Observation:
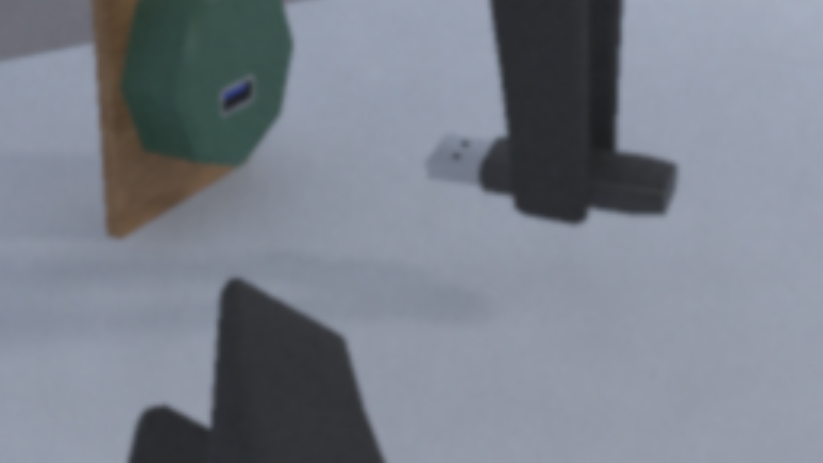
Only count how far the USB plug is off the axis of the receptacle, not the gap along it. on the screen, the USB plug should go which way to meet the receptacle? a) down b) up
b
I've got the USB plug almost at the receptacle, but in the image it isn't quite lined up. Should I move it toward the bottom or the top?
top
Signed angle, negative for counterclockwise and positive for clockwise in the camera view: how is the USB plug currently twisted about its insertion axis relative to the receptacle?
-11.1°
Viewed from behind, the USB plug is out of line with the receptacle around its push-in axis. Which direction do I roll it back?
Clockwise
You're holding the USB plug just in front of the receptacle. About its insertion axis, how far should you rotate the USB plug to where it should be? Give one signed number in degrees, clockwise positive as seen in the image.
+11.1°
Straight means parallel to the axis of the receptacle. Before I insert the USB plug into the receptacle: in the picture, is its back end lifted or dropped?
Lifted
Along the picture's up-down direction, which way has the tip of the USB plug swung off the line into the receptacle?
Downward
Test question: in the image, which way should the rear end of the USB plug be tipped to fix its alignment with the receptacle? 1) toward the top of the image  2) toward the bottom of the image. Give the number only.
2
